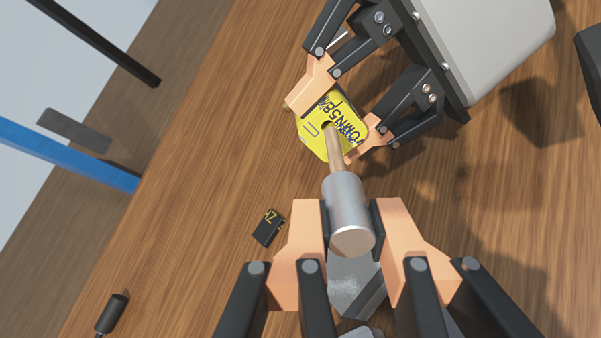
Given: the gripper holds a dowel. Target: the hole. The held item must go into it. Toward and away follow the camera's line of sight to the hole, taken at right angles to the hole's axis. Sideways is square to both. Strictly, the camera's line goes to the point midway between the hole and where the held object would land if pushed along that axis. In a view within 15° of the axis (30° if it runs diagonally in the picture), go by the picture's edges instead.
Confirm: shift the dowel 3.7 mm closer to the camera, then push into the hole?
No. That move goes the wrong way. Tilt the dowel's back end 5 deg right and 2 deg closer to the camera, pivoting on its tip. Move the dowel 3.7 mm farther from the camera. Then guide it straight in.

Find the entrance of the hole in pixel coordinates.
(328, 127)

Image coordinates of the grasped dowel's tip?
(330, 131)

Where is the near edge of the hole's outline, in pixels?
(325, 121)

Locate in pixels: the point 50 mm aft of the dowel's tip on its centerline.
(343, 197)

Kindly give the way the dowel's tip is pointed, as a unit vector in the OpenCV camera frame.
[-0.03, -0.62, 0.78]

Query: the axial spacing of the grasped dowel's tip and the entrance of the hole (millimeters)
12.2 mm

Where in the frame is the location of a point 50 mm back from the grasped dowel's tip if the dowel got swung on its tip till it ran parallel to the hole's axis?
(353, 190)

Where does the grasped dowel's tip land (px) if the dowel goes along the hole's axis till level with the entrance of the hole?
(326, 121)
